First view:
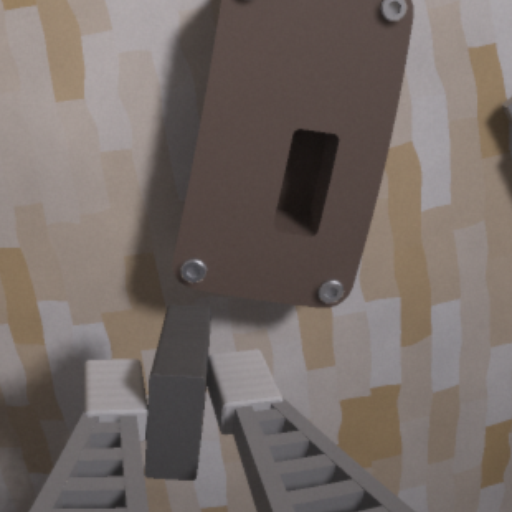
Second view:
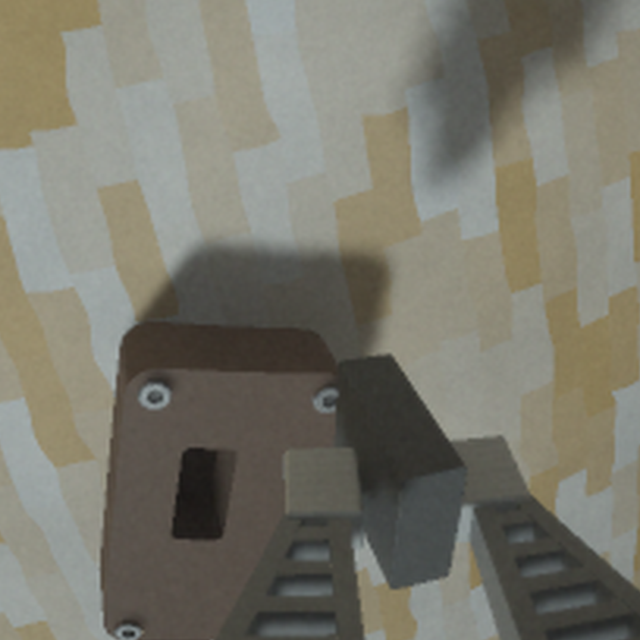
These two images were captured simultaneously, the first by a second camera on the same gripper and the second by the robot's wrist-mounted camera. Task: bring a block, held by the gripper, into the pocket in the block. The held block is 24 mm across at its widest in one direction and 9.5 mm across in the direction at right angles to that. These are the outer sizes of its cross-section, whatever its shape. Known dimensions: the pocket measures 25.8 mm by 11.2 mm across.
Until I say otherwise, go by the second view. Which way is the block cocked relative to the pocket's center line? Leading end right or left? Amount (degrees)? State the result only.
1° right
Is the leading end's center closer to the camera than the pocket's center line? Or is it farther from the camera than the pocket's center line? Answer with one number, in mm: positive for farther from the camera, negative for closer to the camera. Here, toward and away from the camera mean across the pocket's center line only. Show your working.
The second view: leading end at [362, 413], pocket at [203, 496]
The first view: leading end at [186, 353], pocket at [306, 184]
Let g be the gap along the axis, d the offset away from the second view's camera, and s the offset to the right in the second view
s ≈ 33.0 mm
In the second view it looks -7.8 mm out along the axis: 0.65 g + 0.75 d - 0.11 s = -7.8
In the first view it looks 26.9 mm out along the axis: 0.31 g - 0.94 d - 0.12 s = 26.9
Solving: g = 22.8 mm, d = -25.3 mm
So: -25.3
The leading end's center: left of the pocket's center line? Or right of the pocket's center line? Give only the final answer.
Right
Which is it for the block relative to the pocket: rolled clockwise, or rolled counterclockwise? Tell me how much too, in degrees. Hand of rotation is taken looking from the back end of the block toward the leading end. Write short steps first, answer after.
Across its leading end, its midline runs from [335, 417] to [388, 408]
Matched to the pocket, that would run from [335, 414] to [388, 412]
So it's rolled about 10° counterclockwise
So: 10° counterclockwise
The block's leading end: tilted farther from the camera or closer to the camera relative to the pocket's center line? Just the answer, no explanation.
Closer
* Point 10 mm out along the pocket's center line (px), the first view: [310, 197]
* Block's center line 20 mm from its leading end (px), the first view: [179, 400]
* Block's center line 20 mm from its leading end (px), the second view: [402, 487]
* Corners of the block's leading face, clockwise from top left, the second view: [337, 360], [393, 352], [384, 459], [333, 468]
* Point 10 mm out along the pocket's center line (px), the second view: [210, 526]
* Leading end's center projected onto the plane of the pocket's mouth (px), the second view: [325, 351]
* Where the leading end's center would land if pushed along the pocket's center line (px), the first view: [194, 307]
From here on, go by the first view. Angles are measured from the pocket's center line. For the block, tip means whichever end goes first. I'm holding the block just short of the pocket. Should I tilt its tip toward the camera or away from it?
Toward the camera.
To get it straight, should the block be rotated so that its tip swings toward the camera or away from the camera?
Toward the camera
